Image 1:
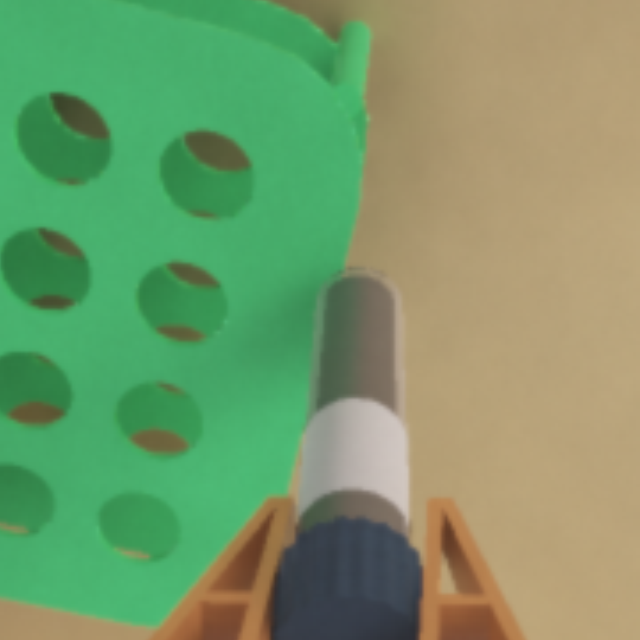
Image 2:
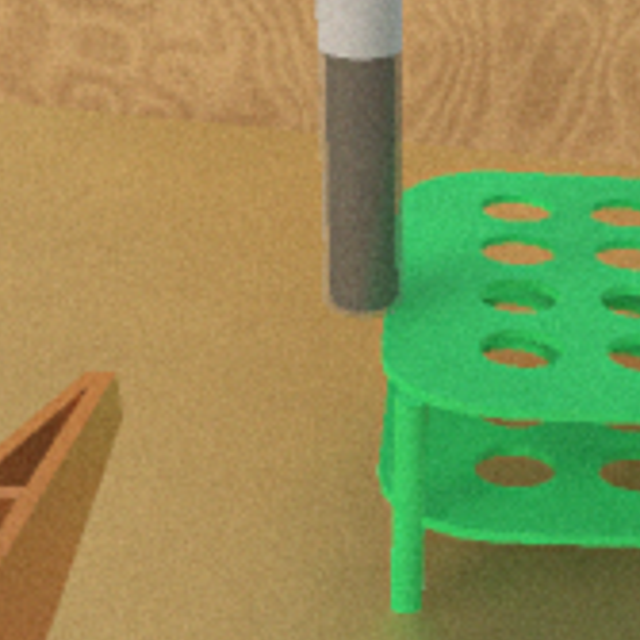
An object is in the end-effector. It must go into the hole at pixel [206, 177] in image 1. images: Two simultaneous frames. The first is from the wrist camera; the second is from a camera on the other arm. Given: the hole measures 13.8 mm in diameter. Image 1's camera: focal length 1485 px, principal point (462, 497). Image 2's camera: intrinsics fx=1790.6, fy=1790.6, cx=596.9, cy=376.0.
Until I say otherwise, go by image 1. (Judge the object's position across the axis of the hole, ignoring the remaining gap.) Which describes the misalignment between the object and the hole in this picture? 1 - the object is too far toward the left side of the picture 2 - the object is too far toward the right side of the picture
2
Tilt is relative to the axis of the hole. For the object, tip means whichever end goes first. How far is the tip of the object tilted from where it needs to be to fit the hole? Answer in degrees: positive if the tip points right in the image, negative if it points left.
-2°
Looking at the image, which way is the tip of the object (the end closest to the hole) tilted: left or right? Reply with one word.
left
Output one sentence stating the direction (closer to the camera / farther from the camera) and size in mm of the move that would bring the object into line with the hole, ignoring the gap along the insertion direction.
Move it 13.4 mm closer to the camera.
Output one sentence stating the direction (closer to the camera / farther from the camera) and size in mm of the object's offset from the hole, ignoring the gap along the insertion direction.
The object is 13.4 mm farther from the camera.
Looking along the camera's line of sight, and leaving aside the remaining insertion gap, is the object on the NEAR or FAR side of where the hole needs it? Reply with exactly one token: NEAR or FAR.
FAR
